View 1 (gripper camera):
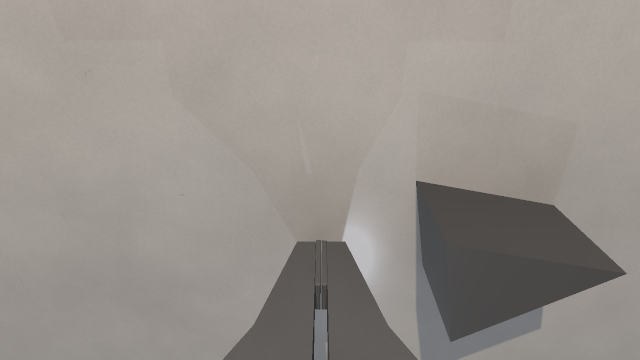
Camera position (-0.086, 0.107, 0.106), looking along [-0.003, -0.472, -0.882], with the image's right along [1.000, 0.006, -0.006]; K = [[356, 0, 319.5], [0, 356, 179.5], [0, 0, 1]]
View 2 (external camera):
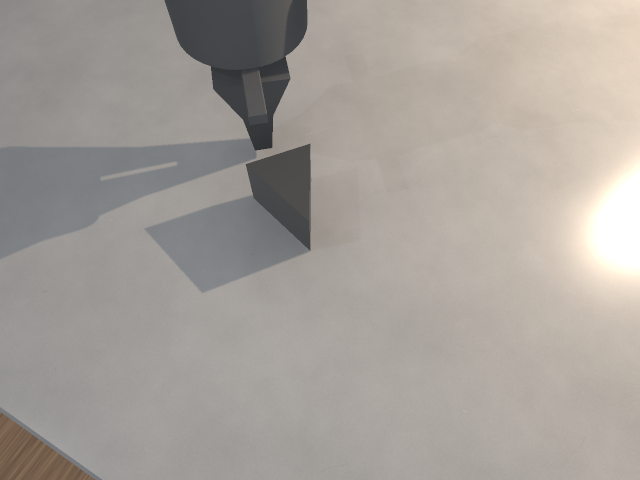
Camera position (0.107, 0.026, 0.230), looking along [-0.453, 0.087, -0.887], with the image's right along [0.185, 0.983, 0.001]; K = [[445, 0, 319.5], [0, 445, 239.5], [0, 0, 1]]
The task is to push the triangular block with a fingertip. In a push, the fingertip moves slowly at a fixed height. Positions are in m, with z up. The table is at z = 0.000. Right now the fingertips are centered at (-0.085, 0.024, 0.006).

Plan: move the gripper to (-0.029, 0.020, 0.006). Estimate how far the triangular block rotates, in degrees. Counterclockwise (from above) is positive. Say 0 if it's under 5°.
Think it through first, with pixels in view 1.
The push goes from (321, 251) to (476, 262).
In view 1, it goes mostly right.
The center of mass is at (481, 249). Projected to the push's height, it's at (468, 228).
The push's line passes below the center of mass.
Pushing right, below the center of mass, turns it counterclockwise.
Answer: 56

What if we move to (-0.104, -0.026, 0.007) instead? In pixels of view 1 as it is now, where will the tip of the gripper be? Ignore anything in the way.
(276, 347)

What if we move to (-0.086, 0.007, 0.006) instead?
(319, 288)
